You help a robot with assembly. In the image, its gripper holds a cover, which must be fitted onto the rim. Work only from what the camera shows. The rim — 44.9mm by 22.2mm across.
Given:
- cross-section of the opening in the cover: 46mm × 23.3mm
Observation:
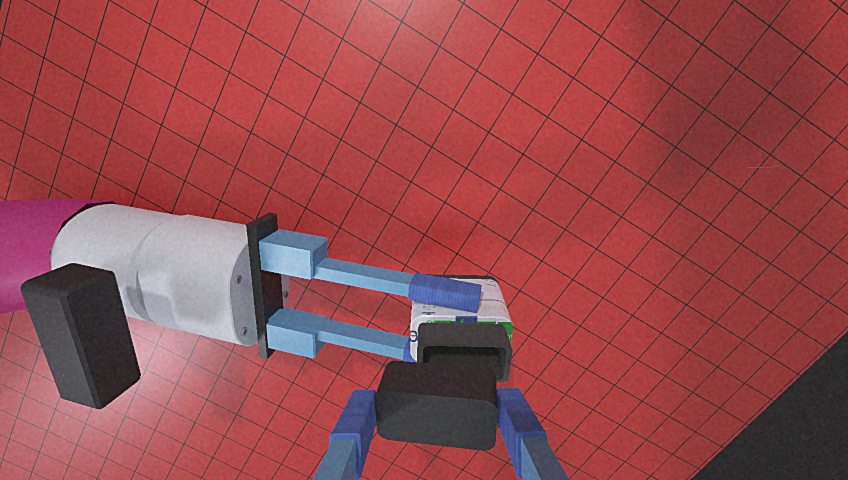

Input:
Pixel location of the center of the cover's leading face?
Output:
(439, 387)
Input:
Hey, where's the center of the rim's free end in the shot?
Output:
(463, 363)
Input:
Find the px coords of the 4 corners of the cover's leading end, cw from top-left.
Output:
(384, 359), (496, 368), (494, 415), (387, 405)
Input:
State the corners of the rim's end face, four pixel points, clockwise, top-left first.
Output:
(417, 343), (513, 345), (508, 382), (416, 380)
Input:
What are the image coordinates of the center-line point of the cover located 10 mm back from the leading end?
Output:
(437, 404)
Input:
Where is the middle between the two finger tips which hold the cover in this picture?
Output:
(436, 406)
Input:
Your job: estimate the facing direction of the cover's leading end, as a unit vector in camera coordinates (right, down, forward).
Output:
[0.15, -0.35, 0.92]
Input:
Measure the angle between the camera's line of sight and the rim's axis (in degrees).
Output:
40
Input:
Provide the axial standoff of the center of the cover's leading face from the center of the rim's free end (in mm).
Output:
15.0
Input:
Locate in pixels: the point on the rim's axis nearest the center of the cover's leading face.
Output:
(466, 386)
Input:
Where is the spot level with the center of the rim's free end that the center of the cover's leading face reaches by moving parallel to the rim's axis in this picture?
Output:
(438, 364)
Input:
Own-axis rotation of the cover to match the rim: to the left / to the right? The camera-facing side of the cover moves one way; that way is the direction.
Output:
Right
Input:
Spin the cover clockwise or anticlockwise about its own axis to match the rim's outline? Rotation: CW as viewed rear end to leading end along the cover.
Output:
Clockwise
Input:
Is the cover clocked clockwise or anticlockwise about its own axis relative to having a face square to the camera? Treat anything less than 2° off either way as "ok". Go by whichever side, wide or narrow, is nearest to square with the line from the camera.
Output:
Anticlockwise
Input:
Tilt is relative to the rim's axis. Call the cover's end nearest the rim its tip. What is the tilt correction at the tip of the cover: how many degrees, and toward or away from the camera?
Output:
2° toward the camera
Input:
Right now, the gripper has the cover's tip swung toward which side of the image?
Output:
Right
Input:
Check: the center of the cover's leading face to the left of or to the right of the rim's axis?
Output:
Left
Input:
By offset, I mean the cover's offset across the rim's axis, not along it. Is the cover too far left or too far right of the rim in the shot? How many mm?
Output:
Left, 12.0 mm
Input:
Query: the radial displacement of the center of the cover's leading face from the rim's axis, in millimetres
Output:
12.0
